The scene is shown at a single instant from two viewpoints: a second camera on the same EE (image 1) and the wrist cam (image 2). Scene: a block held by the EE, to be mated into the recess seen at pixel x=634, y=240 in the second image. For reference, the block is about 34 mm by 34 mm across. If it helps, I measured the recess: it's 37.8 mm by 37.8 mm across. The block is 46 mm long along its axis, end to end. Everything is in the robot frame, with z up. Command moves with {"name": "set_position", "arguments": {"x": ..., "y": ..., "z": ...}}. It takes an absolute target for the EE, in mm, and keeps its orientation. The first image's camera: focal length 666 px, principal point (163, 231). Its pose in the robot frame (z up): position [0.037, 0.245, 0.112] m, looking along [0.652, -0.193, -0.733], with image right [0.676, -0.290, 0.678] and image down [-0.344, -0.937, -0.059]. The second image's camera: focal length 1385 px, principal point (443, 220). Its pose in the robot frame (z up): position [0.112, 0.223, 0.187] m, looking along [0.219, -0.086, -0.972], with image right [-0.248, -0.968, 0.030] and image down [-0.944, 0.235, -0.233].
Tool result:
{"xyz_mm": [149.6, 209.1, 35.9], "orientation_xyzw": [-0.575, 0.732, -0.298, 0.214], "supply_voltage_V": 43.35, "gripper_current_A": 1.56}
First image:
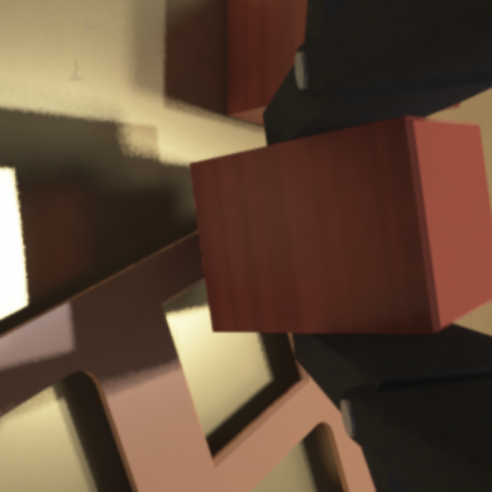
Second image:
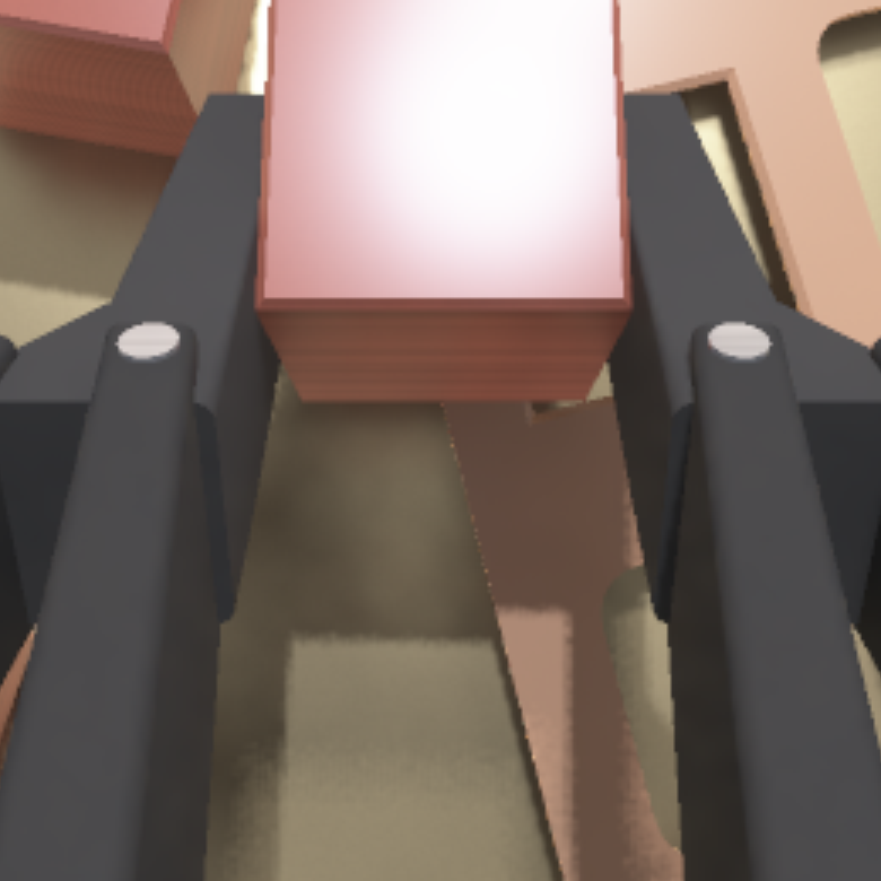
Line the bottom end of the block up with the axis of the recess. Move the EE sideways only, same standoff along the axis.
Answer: {"name": "set_position", "arguments": {"x": 148.9, "y": 182.9, "z": 35.9}}
